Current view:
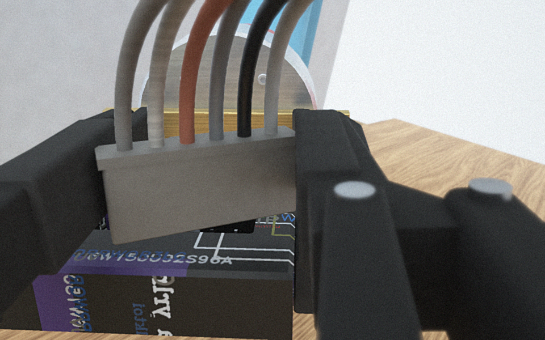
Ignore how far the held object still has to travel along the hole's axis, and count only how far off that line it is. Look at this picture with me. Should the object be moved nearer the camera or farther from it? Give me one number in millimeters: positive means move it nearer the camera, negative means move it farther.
-14.7 mm

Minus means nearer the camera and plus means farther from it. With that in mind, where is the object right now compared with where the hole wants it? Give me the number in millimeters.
-14.7 mm

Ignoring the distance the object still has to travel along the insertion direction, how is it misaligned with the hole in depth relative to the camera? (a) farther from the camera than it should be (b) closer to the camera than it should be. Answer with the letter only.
b

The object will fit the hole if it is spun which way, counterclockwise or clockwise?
clockwise

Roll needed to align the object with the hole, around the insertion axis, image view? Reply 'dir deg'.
cw 26.5

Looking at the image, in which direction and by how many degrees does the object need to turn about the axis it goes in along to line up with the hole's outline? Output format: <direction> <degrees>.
clockwise 26.5

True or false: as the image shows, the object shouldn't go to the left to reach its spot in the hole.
False

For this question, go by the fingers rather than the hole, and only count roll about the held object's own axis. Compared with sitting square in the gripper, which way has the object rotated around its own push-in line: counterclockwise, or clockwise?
It has rotated counterclockwise, by 25.3 degrees.

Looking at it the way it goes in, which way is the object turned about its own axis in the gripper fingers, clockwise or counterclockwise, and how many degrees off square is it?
25.3° counterclockwise

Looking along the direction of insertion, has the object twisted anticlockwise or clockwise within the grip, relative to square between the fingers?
anticlockwise
